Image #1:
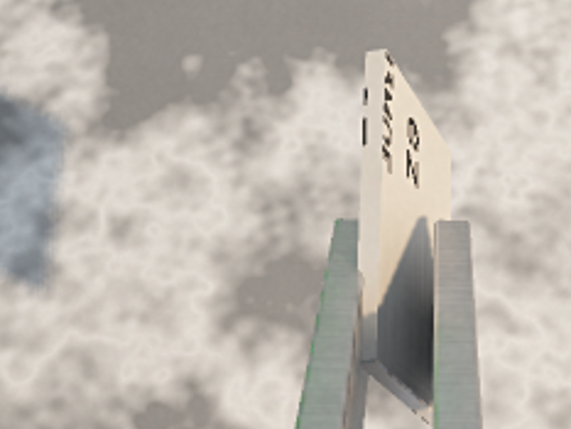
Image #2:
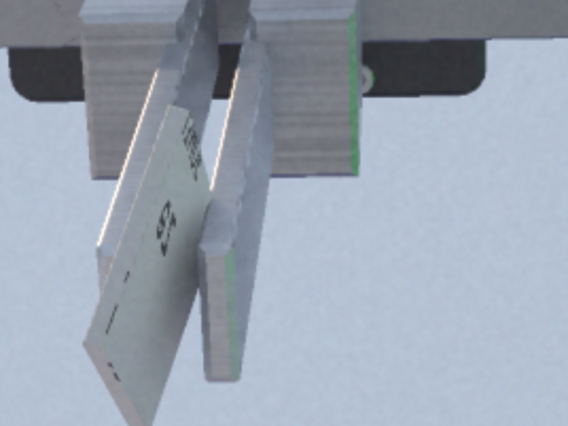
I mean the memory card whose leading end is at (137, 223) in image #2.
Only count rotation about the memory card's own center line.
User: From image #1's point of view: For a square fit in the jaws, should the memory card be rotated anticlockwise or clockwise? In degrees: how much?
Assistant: 16.8° clockwise
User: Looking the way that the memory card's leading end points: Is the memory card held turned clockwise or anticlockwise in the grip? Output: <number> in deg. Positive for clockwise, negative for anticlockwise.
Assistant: -16.8
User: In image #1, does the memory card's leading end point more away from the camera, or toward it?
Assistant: Away
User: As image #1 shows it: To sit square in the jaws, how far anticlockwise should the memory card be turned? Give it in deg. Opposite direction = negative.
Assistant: -16.8
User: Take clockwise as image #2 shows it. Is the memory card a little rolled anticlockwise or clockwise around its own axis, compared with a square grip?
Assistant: Clockwise
